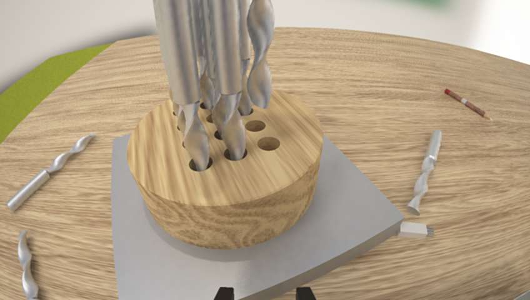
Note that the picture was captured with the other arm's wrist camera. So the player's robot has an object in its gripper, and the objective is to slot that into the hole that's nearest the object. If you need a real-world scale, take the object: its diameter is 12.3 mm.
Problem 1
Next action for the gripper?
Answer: Swing the object's back end 2° left, pivoting on its bottom. Shift the object 4.6 mm right and 0.7 mm closer to the camera. Then slide it straight in.
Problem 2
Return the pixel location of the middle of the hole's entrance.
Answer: [268, 143]
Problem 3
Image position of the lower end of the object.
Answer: [259, 103]
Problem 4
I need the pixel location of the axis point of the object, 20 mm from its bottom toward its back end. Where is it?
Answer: [259, 65]
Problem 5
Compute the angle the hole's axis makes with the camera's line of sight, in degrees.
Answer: 52
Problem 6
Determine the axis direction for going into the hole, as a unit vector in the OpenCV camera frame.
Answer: [0.01, 0.77, 0.63]
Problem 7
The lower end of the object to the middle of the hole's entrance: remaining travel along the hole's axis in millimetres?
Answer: 24.7 mm
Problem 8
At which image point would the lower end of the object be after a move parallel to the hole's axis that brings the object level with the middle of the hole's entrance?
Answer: [260, 142]
